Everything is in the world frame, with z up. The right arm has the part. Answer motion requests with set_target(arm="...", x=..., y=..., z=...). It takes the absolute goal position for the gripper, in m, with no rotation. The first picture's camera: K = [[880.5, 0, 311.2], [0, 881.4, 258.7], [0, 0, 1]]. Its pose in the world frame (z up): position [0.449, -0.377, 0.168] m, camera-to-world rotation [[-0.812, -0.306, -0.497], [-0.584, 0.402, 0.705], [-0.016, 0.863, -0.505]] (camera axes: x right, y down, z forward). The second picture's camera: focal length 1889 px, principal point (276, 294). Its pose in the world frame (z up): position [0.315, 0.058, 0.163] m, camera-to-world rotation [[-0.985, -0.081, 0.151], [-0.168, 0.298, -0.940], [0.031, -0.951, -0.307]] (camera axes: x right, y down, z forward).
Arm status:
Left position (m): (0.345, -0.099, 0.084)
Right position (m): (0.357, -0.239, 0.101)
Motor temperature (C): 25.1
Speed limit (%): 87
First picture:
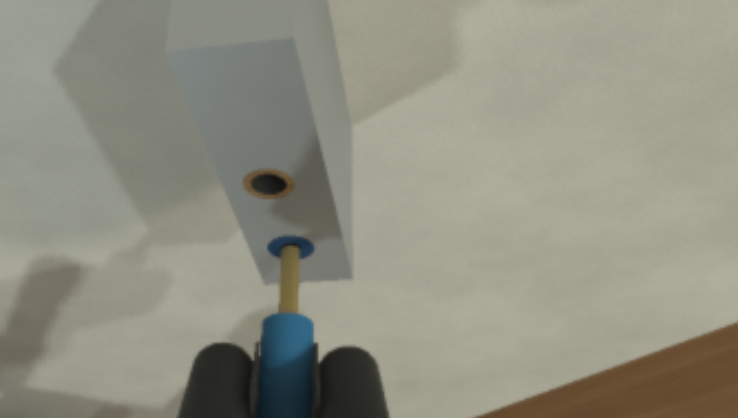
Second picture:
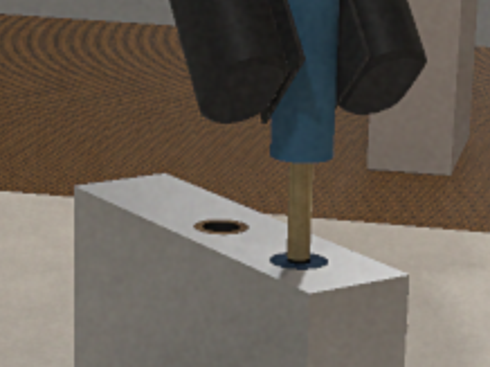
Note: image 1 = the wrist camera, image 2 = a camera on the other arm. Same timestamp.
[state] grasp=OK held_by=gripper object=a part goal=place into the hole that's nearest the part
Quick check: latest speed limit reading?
87%
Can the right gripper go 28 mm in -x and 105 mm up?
set_target(arm="right", x=0.329, y=-0.239, z=0.206)
